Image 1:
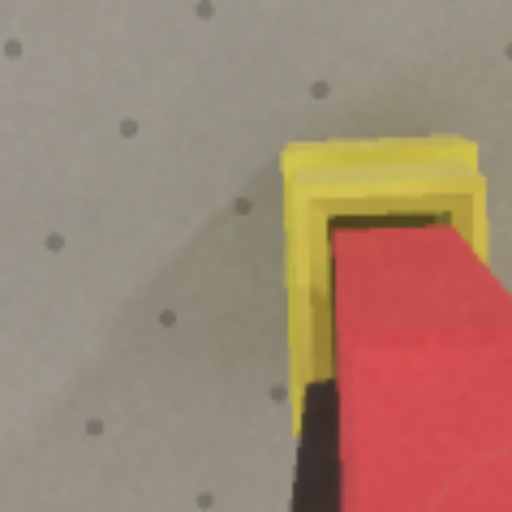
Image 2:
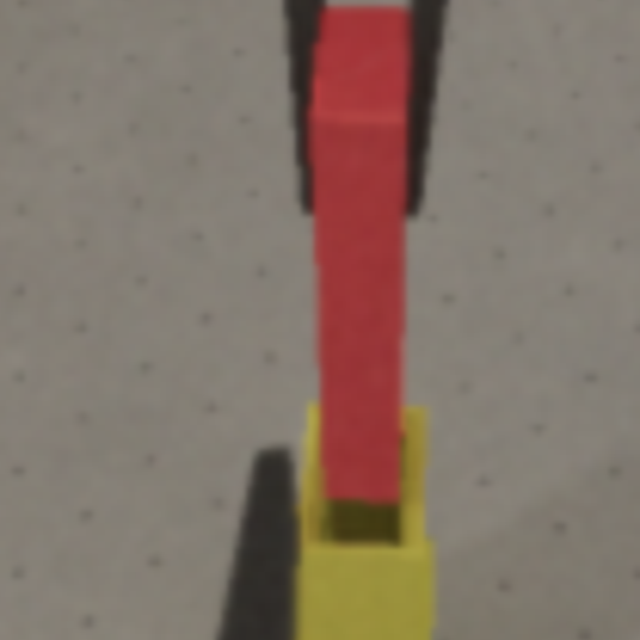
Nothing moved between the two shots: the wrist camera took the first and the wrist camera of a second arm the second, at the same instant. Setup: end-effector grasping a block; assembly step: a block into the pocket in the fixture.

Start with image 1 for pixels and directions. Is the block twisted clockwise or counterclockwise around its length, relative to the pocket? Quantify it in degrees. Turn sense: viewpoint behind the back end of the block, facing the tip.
0°
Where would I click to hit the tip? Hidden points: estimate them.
(395,345)
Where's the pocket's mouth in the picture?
(393,335)
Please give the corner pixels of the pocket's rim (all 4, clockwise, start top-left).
(327,217), (453,212), (457,449), (334,453)
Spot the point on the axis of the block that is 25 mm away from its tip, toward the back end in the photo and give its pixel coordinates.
(406,387)
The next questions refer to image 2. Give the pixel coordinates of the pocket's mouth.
(364,477)
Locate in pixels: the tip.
(364,446)
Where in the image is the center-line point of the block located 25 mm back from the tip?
(363,333)
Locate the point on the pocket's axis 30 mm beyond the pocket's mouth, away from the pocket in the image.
(363,345)
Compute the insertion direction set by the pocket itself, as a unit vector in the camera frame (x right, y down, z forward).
[0.01, 0.63, 0.78]
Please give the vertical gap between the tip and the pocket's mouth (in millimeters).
7.4
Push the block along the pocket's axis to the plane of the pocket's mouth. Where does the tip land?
(364,477)
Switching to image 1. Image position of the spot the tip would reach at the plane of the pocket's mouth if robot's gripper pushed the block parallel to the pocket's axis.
(393,335)
